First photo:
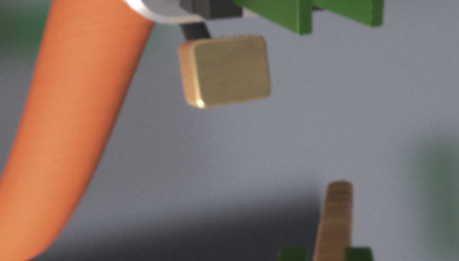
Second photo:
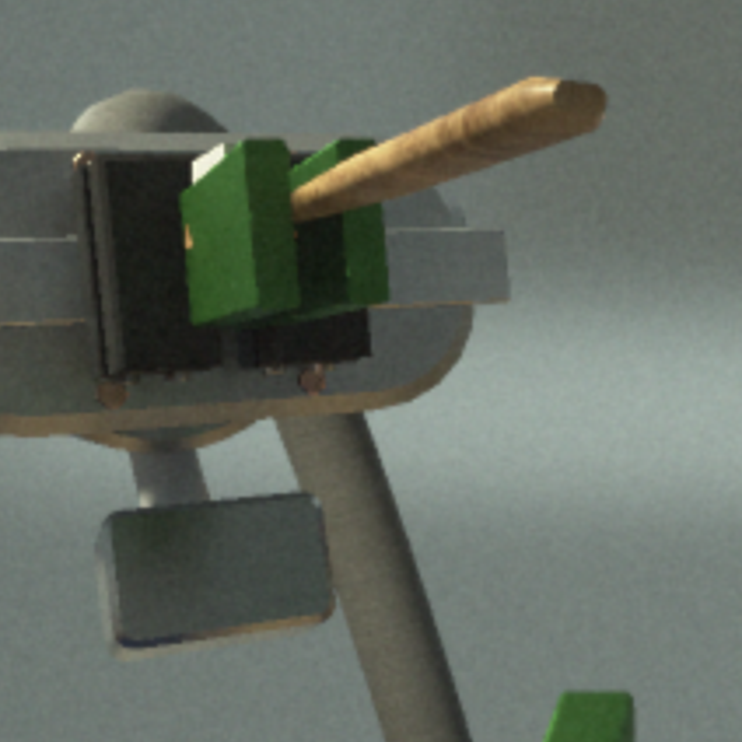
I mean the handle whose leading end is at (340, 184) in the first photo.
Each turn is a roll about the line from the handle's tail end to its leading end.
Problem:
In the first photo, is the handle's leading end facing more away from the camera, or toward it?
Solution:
Away

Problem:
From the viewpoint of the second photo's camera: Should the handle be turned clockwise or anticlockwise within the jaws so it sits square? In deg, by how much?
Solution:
5 degrees anticlockwise
